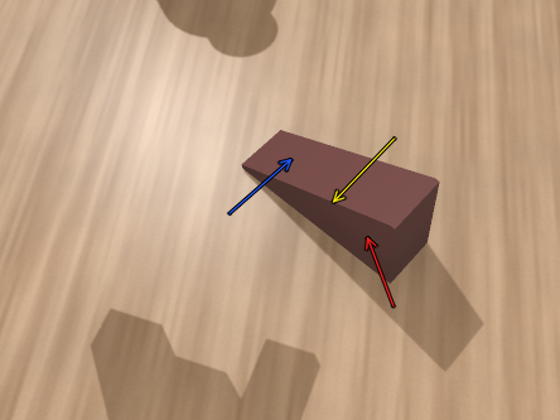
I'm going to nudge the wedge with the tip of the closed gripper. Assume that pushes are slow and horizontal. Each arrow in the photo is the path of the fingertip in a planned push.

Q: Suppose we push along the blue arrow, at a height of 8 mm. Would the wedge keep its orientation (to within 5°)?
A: No
